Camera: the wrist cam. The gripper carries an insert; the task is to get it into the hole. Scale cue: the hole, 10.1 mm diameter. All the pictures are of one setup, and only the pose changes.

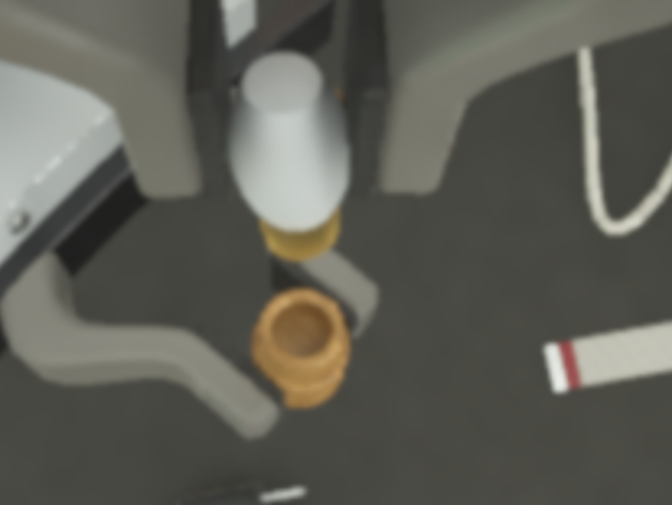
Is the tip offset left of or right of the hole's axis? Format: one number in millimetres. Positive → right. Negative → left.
-1.0
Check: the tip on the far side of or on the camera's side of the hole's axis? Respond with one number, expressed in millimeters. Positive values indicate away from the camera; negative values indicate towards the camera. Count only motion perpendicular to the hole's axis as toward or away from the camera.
5.1
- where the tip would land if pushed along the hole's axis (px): (297, 299)

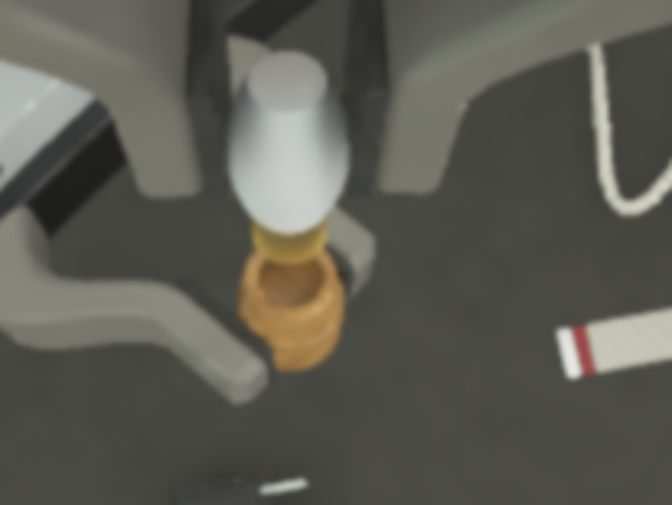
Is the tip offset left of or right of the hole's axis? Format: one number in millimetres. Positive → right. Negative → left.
0.0
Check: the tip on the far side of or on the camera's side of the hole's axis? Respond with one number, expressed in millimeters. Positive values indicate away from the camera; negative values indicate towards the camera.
0.0
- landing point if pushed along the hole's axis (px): (290, 276)

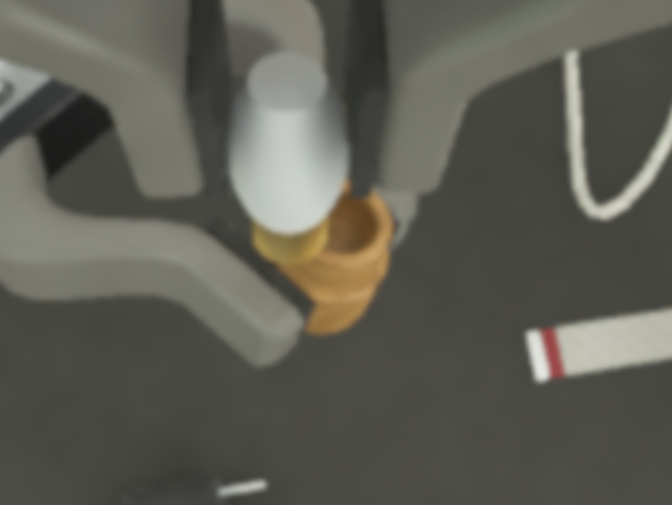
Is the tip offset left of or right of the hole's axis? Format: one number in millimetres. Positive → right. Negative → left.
-6.2
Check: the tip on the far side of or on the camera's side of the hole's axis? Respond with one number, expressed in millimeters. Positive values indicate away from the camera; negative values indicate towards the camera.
-5.1
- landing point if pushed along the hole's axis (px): (289, 237)

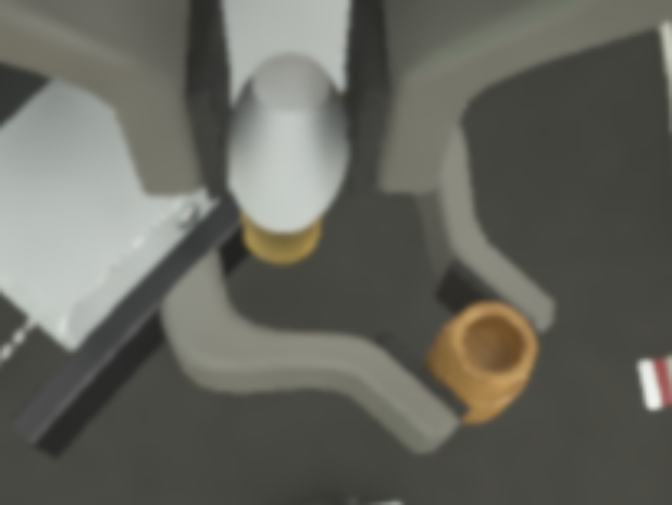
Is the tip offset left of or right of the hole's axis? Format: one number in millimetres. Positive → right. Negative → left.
-34.6
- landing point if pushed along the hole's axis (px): (283, 291)

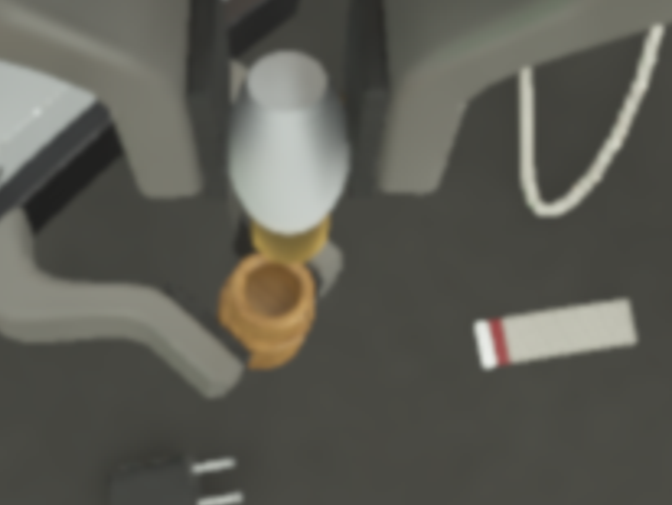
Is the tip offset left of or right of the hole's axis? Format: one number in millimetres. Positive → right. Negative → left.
-0.2
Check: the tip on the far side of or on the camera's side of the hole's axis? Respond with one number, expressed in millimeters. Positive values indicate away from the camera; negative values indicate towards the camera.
-2.8
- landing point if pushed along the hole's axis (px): (266, 302)

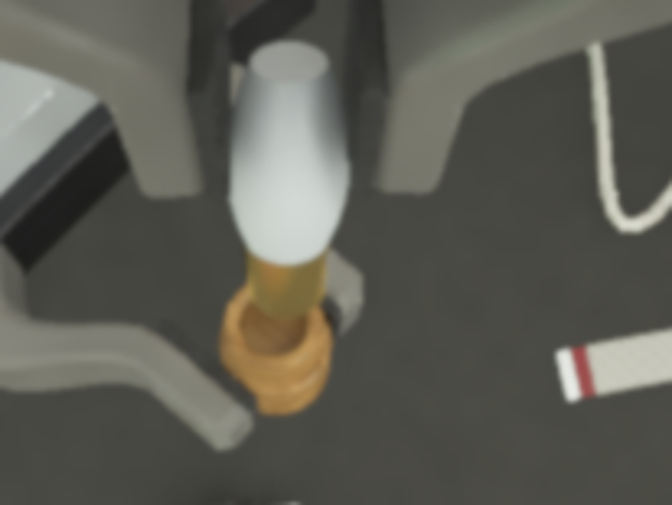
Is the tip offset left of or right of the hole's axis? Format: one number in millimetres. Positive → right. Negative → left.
1.9
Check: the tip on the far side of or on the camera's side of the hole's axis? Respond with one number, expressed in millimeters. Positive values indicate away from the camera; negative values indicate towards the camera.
-0.2
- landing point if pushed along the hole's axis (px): (287, 321)

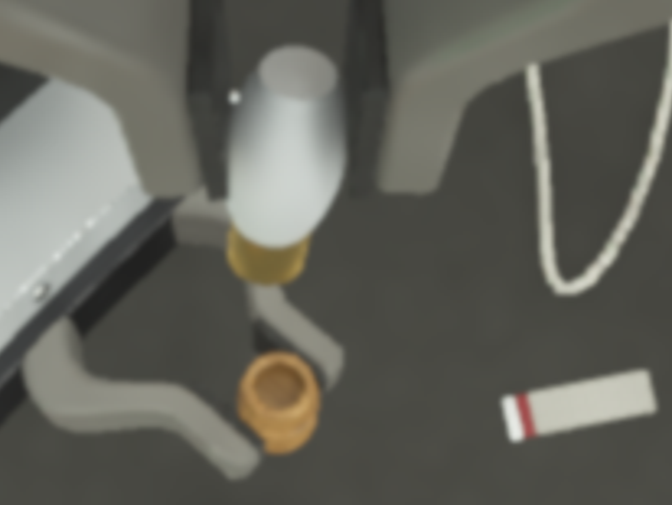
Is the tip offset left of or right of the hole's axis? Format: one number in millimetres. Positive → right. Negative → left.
-2.9
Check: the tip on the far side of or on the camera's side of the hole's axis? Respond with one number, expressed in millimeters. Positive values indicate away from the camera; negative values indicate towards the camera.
-0.2
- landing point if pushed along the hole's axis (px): (264, 385)
